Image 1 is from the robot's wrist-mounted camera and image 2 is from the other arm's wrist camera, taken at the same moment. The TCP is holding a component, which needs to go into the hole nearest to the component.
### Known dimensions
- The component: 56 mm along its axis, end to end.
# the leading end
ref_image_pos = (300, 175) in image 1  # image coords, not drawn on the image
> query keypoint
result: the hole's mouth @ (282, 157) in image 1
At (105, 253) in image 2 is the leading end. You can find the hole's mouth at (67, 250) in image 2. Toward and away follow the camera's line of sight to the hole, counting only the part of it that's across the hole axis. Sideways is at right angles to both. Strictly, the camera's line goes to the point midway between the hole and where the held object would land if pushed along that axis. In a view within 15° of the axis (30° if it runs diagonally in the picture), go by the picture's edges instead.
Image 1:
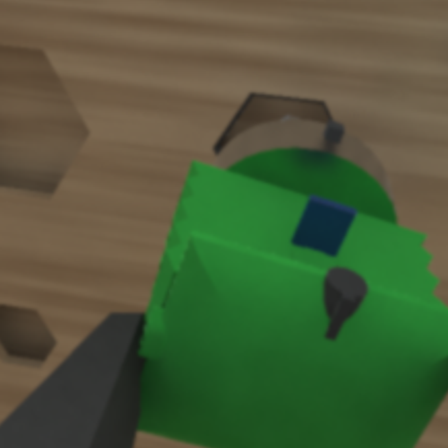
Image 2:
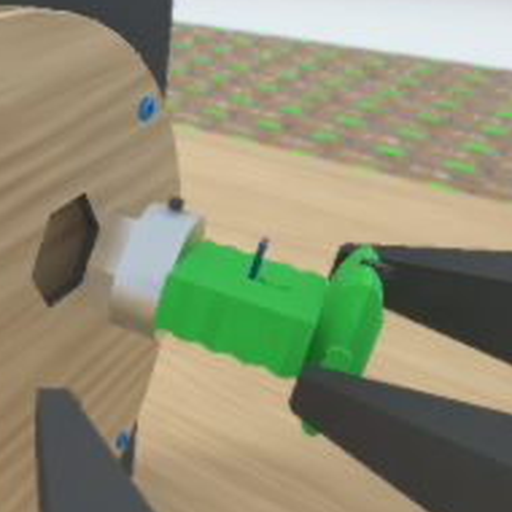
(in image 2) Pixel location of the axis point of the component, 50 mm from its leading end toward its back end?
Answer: (337, 332)

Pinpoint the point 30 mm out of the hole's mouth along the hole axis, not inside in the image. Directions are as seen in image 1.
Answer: (247, 222)

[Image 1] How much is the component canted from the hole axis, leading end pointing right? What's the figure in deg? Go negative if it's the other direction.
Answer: -11

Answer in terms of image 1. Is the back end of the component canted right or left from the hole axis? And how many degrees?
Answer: right, 11 degrees

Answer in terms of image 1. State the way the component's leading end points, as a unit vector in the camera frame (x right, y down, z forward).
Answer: [0.00, -0.47, 0.88]

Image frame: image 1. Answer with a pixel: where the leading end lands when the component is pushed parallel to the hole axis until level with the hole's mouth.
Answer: (306, 161)

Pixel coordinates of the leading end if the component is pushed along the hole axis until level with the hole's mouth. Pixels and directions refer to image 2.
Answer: (78, 244)

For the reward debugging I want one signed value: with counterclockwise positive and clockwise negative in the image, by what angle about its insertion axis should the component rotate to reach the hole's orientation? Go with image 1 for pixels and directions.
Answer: 16°

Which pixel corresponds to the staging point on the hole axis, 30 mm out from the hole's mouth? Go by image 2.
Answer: (189, 293)

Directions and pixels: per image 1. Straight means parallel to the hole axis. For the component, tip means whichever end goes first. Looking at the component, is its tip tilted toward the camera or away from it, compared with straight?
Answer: toward

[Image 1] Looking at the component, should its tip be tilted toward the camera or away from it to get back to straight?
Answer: away

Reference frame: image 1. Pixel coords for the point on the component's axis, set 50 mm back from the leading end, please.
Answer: (299, 369)

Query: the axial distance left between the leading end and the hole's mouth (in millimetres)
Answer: 7 mm
